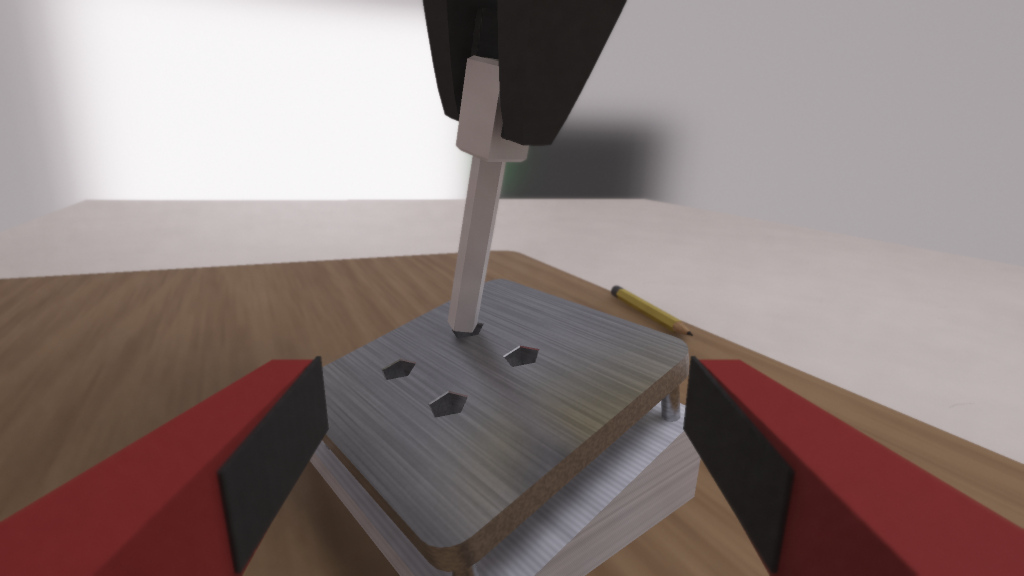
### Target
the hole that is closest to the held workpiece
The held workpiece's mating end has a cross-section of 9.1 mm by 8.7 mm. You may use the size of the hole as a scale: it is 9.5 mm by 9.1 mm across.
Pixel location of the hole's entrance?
(467, 329)
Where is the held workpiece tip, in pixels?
(462, 326)
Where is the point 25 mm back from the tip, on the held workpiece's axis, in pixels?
(474, 250)
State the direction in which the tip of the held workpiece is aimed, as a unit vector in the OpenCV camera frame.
[-0.18, 0.89, 0.42]
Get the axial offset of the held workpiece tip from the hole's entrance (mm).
1.6
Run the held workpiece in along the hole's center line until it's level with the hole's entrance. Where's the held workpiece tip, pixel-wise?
(463, 330)
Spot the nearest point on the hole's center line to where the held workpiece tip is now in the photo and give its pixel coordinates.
(466, 325)
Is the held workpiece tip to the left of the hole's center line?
yes
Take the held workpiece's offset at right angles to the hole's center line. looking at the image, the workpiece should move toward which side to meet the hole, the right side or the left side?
the right side
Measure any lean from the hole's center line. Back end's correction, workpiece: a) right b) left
b
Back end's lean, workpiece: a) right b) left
a
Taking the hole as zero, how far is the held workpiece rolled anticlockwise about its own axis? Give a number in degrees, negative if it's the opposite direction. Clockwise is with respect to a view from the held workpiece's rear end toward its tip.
1
